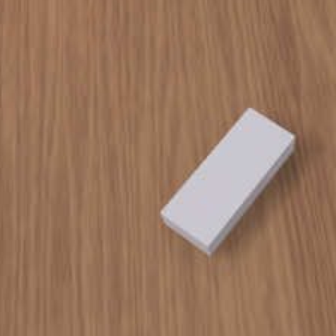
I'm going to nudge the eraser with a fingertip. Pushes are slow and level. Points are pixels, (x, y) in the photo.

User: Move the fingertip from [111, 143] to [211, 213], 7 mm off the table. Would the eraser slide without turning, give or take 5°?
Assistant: No.
